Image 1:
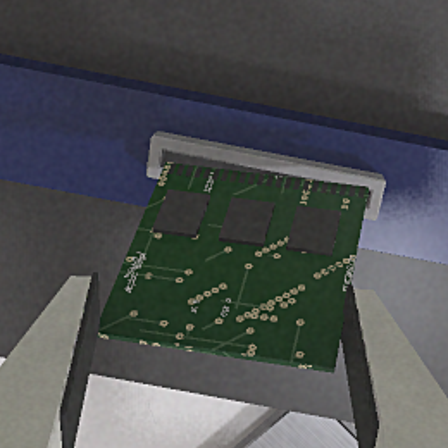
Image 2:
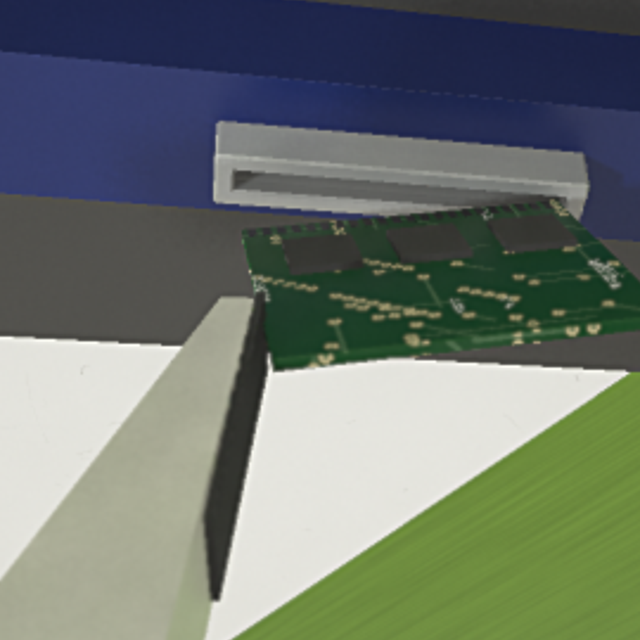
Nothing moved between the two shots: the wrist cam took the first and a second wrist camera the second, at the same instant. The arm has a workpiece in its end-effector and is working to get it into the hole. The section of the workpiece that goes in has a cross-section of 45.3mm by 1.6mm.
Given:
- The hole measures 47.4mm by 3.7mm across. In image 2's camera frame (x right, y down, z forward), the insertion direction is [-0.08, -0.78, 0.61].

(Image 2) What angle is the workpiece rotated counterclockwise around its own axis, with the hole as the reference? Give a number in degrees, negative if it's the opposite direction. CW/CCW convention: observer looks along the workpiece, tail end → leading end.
8
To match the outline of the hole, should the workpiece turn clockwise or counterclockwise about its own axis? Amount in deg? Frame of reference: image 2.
8° clockwise
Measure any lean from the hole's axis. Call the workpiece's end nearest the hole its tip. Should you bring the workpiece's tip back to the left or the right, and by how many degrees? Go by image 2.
The right, 9°
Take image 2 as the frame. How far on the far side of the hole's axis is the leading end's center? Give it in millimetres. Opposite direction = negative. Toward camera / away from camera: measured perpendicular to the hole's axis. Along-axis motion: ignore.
1
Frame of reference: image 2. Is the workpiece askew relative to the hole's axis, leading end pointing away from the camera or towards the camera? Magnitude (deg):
29° away
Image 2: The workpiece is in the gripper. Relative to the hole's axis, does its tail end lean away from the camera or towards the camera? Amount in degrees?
29° towards
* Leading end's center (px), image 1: x=265, y=176
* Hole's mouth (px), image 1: x=265, y=178
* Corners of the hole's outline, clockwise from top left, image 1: x=162, y=150, x=371, y=190, x=367, y=206, x=159, y=167
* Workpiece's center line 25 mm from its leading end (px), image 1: x=241, y=256
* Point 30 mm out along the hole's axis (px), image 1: x=259, y=210
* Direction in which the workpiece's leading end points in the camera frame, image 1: [0.20, -0.75, 0.63]
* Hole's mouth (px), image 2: x=403, y=195
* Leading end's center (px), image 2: x=403, y=219
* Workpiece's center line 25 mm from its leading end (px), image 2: x=436, y=273
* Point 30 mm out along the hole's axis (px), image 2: x=411, y=358
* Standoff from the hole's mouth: 4 mm
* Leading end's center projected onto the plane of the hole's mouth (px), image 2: x=402, y=201
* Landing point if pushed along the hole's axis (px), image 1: x=266, y=173
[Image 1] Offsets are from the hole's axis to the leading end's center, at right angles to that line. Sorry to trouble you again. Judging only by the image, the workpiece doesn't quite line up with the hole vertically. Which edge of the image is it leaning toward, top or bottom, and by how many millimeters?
Top, 1 mm
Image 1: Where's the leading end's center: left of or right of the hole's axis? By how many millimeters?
0 mm
